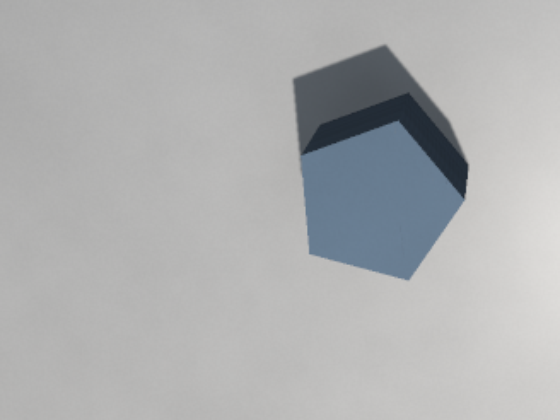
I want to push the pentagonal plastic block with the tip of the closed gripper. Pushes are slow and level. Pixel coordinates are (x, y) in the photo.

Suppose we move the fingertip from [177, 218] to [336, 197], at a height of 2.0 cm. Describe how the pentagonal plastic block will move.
It slides along with almost no turn.
